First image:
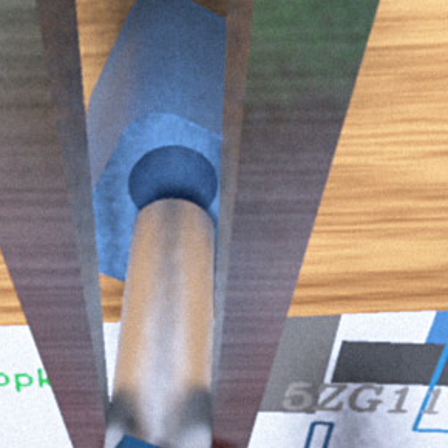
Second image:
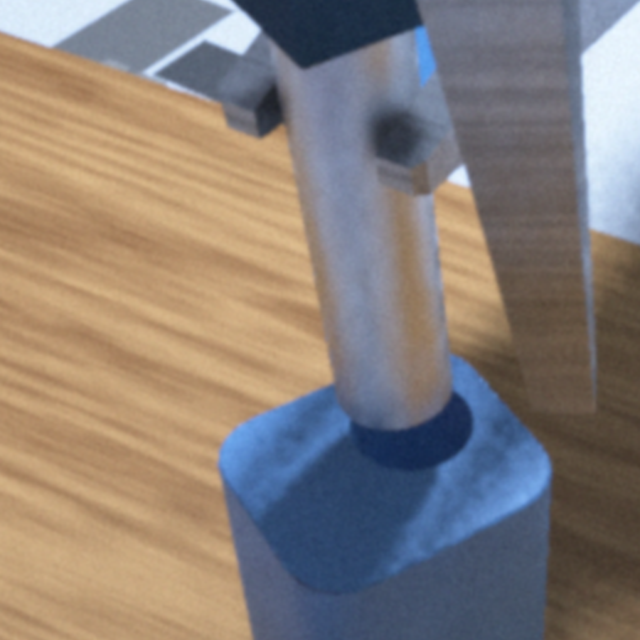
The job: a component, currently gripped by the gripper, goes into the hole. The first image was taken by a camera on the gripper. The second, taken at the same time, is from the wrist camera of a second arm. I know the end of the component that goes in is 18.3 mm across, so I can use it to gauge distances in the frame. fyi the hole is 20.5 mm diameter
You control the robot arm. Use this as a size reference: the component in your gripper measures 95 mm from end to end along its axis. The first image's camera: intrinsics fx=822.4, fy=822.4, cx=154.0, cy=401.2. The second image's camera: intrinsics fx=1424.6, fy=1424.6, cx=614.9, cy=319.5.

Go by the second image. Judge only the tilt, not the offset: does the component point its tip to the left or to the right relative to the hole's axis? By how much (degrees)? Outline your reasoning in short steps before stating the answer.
Tip at (394, 386)
50 mm back along its center line: (356, 127)
If it were straight, that would be at (378, 127)
The difference has a component of 22.0 px to the left
At about 7.6 px/mm, that's 22.0 / 7.6 = 2.9 mm
Its back end leans asin(2.9 / 50) = 3° that way, so its tip points to the right
Answer: right, 3°

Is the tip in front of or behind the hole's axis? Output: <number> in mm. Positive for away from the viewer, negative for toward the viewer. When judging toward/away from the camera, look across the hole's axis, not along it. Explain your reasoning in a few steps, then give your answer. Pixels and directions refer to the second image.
The second image: tip at (394, 386), hole at (411, 423)
The first image: tip at (173, 233), hole at (172, 186)
Let g be the gap along the axis, d the offset away from the second image's camera, and s the offset to the right in the second image
s ≈ -2.4 mm
In the second image it looks 6.0 mm out along the axis: 0.67 g + 0.74 d + 0.01 s = 6.0
In the first image it looks 10.2 mm out along the axis: 0.53 g - 0.7 d - 0.47 s = 10.2
Solving: g = 12.7 mm, d = -3.4 mm
Answer: -3.4

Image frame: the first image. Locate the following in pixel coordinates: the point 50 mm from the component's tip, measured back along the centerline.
(161, 403)

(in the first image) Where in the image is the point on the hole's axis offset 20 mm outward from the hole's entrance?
(173, 238)

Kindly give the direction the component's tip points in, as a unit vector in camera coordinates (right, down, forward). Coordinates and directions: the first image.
[0.06, -0.75, 0.66]

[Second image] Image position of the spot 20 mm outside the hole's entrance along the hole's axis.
(407, 337)

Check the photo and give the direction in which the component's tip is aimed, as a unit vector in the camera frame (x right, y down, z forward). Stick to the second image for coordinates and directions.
[0.00, 0.72, 0.69]

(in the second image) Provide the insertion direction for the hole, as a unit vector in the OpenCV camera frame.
[-0.06, 0.72, 0.69]

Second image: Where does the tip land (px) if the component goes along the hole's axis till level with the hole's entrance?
(398, 439)

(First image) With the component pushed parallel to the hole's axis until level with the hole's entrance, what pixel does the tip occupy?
(172, 201)
